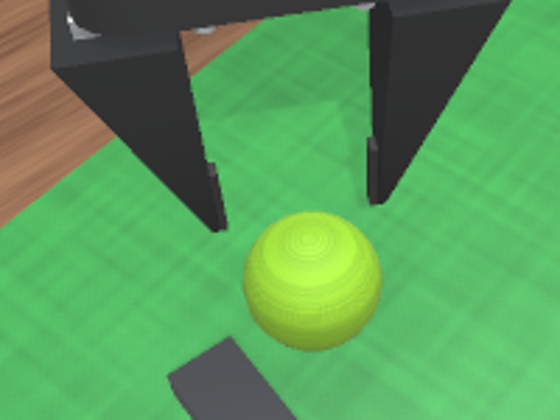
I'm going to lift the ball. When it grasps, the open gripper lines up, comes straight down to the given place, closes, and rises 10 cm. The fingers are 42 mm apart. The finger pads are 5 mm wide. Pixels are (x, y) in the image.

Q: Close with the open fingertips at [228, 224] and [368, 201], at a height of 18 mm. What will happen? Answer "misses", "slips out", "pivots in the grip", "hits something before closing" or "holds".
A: misses
